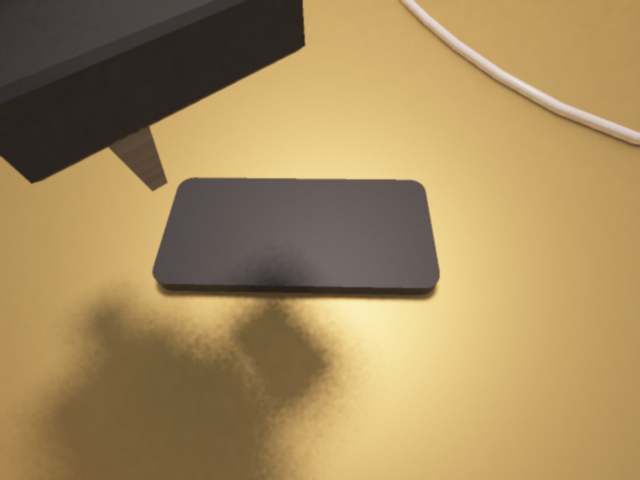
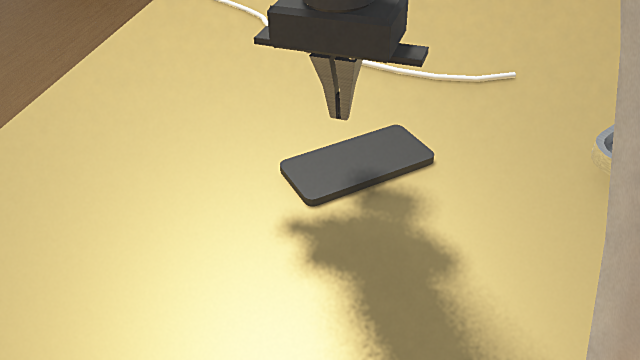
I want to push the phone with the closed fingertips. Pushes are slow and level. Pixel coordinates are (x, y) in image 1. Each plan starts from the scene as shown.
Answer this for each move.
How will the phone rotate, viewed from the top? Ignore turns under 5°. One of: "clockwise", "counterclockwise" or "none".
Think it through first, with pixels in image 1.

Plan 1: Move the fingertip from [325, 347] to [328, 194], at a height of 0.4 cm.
Center of mass: [298, 231]
Looking along the push, its line passes 1.6 cm right of the center of mass.
Pushing on the right turns it counterclockwise.
Answer: counterclockwise

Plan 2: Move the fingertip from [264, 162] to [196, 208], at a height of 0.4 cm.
Center of mass: [298, 231]
Looking along the push, its line passes 5.3 cm right of the center of mass.
Pushing on the right turns it counterclockwise.
Answer: counterclockwise

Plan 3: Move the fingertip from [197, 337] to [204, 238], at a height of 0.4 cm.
Center of mass: [298, 231]
Looking along the push, its line passes 5.1 cm left of the center of mass.
Pushing on the left turns it clockwise.
Answer: clockwise
